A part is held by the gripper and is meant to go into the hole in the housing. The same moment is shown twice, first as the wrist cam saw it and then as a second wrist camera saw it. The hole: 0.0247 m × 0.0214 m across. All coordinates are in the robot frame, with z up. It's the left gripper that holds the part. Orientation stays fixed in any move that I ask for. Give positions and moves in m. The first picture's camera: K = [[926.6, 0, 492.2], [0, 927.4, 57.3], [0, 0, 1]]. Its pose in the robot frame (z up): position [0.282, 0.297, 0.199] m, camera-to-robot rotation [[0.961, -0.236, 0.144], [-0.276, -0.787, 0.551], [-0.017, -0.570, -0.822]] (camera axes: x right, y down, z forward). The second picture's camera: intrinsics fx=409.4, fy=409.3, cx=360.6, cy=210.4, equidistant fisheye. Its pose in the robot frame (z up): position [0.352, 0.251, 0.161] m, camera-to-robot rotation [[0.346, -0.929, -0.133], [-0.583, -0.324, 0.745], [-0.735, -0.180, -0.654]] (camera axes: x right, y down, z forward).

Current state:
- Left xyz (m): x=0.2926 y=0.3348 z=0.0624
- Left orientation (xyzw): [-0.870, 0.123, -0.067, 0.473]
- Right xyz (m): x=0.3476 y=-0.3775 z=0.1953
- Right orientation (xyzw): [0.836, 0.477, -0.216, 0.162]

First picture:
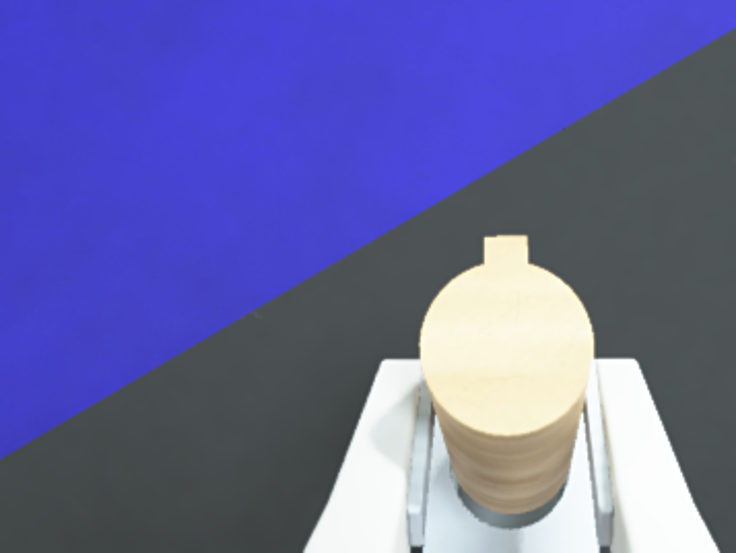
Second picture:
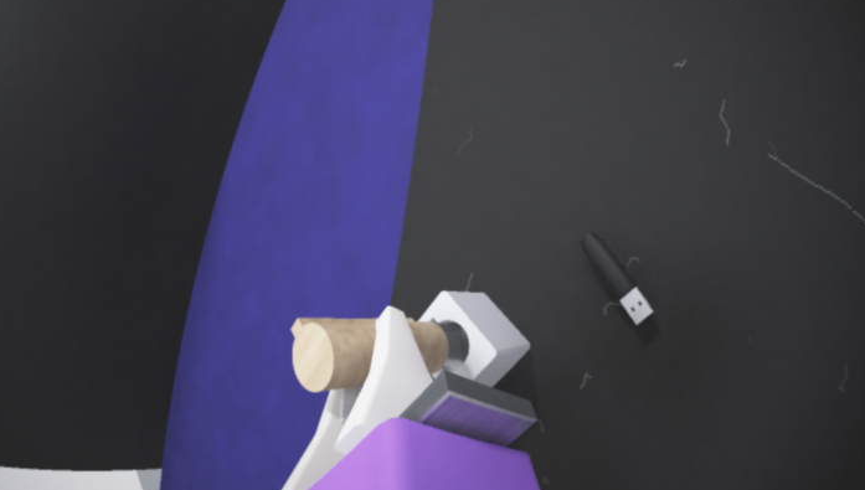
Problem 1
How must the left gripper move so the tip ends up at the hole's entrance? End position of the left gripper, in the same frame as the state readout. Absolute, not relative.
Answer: x=0.2924 y=0.3349 z=0.0483
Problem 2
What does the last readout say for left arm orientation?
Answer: [-0.870, 0.123, -0.067, 0.473]
